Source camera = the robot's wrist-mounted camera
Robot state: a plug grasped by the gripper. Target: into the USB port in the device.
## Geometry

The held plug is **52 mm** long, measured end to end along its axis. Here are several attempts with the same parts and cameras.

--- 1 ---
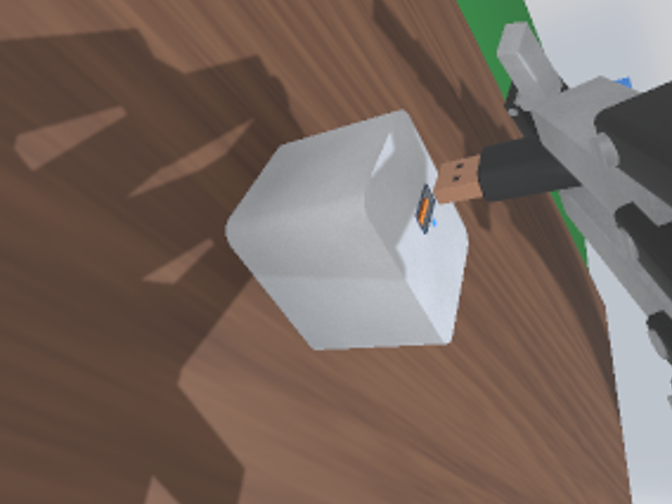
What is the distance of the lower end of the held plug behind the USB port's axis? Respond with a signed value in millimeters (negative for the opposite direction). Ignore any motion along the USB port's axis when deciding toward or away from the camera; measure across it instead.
-5
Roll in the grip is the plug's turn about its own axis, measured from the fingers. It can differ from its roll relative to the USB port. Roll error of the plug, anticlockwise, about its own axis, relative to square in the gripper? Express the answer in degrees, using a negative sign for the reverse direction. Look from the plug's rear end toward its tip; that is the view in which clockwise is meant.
3
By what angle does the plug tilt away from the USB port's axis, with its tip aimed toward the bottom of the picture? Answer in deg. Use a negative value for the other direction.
0
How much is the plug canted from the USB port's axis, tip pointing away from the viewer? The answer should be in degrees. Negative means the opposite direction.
0
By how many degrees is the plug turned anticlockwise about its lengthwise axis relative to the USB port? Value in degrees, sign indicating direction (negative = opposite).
-2
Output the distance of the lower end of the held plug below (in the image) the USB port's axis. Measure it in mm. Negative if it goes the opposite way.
-5
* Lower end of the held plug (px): (439, 183)

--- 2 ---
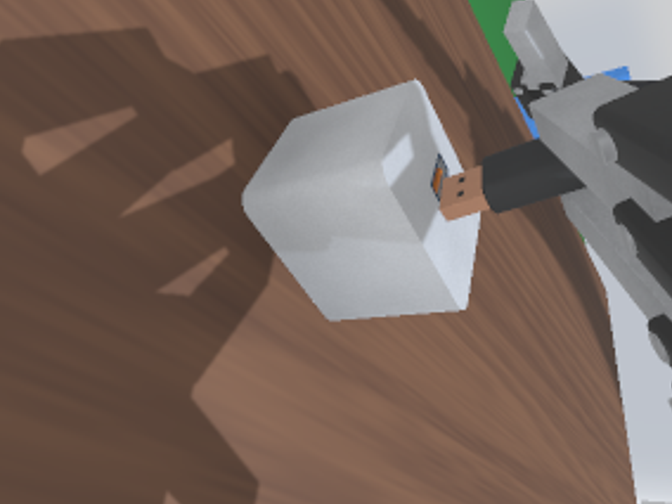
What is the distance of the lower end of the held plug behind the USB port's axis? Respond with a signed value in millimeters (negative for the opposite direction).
-7
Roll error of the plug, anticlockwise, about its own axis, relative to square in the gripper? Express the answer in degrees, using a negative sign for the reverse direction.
8
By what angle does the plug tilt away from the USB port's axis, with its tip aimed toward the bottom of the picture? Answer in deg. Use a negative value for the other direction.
7
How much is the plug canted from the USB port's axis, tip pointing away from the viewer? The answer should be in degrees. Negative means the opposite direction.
0
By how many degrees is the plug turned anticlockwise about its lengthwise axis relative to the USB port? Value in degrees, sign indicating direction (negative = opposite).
1
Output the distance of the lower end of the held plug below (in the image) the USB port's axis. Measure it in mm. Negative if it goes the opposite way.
6
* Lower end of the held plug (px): (444, 199)

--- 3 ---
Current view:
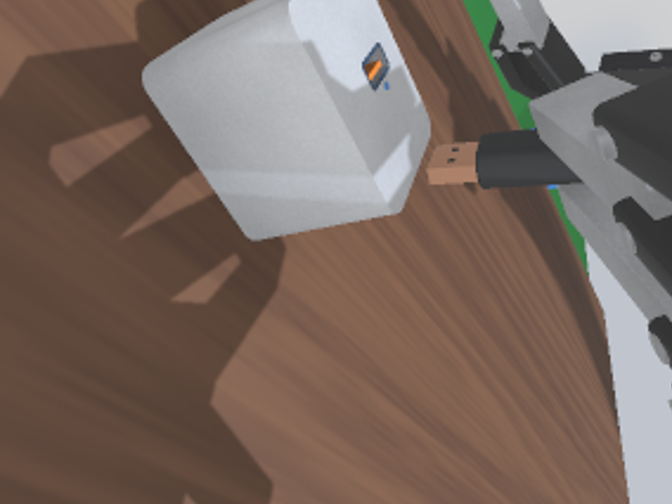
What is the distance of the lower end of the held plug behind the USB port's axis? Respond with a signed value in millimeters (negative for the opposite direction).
9
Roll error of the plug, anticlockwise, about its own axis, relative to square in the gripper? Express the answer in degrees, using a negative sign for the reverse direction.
0
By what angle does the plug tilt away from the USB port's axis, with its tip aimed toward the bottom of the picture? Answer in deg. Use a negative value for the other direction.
-9
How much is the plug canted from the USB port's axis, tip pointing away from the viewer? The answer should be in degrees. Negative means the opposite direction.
-4
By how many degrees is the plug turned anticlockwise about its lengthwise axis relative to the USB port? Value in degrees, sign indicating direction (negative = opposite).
-3
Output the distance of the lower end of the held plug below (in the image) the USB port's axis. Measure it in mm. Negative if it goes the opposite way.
26
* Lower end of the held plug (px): (432, 164)

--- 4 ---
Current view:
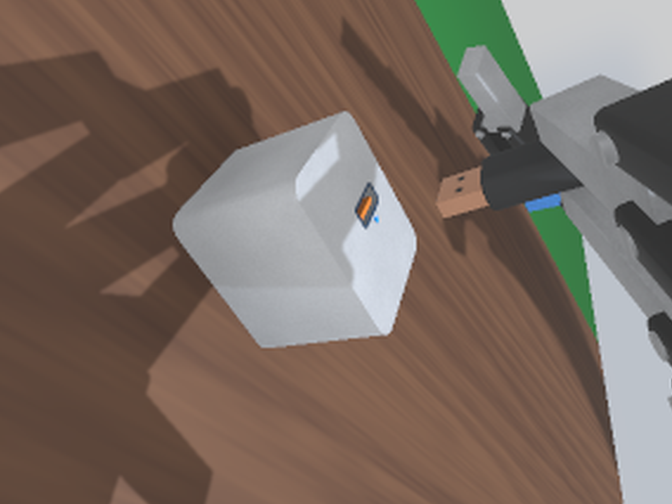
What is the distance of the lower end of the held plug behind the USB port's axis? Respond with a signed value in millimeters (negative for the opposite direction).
-4
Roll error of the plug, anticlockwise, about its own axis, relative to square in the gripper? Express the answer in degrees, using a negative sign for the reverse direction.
-1
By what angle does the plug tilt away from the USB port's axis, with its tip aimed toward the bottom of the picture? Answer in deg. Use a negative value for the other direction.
4
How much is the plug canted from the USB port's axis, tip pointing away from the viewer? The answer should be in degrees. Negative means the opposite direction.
-1
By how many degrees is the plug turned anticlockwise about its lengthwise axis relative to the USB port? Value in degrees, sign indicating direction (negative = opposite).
-2
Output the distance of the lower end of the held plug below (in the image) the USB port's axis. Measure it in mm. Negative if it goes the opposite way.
3
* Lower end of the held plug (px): (442, 198)

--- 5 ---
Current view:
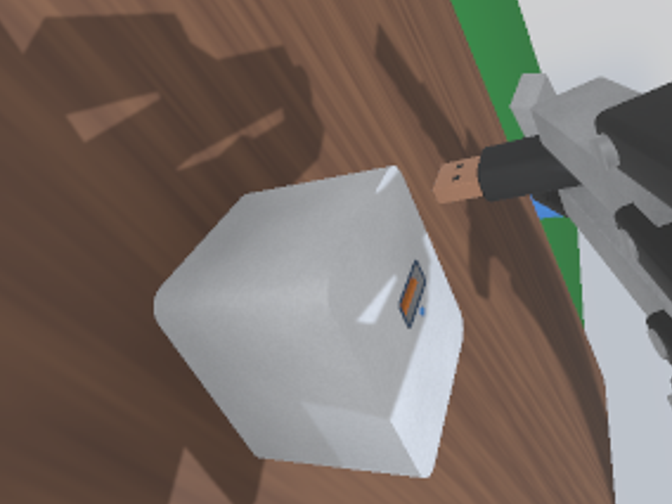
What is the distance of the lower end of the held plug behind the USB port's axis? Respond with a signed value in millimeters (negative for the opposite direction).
22
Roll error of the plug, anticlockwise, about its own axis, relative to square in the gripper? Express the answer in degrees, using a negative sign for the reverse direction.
1
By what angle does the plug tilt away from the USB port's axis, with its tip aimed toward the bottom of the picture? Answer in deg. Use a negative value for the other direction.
2
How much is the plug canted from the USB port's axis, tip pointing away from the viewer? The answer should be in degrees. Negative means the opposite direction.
1
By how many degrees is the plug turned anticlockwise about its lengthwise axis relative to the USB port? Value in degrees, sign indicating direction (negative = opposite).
1
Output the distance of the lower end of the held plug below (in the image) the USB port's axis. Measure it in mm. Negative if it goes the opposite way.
-24
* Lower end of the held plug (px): (439, 183)

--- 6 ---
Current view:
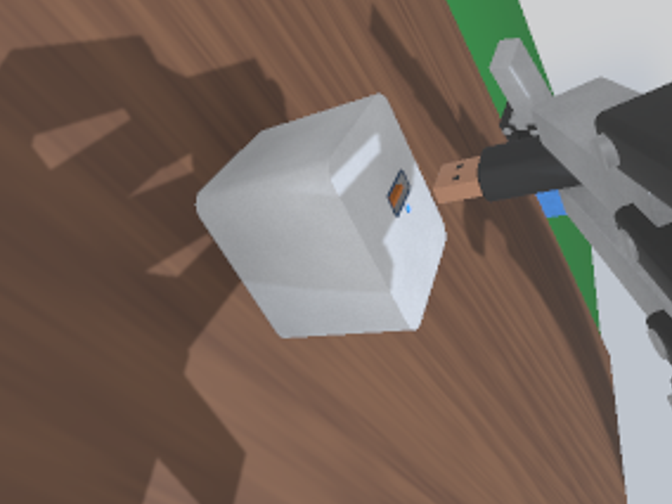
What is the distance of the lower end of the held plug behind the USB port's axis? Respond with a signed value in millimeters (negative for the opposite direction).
0
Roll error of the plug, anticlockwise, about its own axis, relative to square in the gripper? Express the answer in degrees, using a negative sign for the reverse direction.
0
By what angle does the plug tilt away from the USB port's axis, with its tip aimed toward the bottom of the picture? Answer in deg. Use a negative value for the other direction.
0
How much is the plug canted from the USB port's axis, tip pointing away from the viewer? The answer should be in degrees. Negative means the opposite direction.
0
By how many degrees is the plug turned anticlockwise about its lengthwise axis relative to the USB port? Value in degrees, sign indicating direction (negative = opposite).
0
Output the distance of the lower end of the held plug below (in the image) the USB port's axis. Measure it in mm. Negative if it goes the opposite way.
0
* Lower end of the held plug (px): (439, 183)

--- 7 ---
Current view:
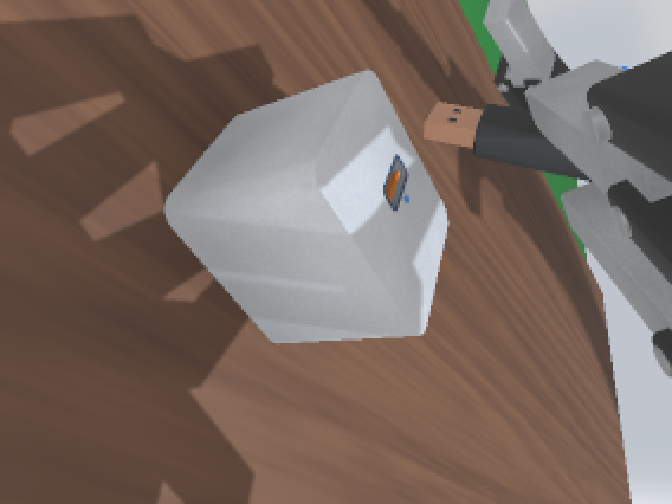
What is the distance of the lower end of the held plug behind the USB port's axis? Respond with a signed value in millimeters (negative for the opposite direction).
9
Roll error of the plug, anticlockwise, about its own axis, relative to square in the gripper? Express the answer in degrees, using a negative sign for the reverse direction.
-3
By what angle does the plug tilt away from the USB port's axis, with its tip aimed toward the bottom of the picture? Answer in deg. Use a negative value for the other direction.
-26
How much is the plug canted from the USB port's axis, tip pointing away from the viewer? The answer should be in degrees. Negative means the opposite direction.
-9
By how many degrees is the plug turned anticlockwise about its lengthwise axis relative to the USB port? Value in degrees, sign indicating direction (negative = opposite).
-9
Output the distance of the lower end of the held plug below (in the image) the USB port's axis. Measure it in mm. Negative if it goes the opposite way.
-12
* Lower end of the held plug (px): (430, 119)
